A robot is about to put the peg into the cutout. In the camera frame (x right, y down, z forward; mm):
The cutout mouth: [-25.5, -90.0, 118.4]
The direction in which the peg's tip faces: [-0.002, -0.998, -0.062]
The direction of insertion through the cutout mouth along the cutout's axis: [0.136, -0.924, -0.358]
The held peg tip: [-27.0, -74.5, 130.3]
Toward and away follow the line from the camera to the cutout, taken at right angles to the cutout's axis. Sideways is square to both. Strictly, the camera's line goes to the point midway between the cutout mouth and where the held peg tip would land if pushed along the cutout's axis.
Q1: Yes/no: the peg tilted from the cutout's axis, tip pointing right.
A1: No
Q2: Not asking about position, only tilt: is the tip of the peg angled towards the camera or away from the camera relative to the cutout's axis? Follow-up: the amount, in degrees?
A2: Away, 19°
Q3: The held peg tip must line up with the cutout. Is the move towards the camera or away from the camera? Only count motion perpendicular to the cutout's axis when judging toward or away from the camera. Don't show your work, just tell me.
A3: Towards
